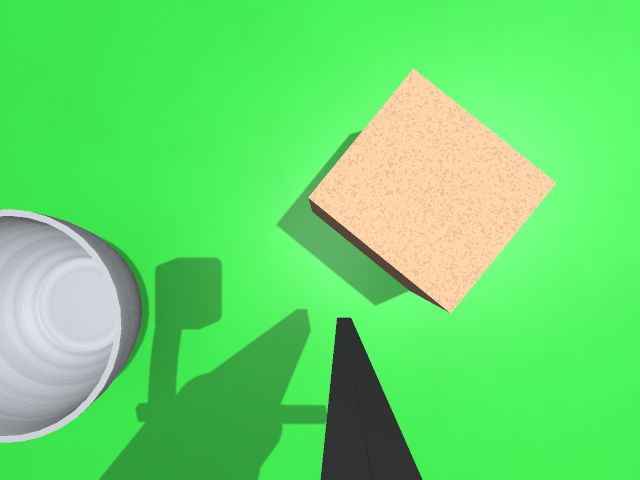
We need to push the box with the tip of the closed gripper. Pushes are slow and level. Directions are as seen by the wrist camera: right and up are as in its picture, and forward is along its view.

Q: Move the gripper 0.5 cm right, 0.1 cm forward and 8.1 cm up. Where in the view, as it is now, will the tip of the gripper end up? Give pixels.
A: (354, 149)

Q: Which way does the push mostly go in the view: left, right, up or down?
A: up

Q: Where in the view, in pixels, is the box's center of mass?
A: (411, 200)

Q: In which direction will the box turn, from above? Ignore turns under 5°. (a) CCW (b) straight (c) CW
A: c
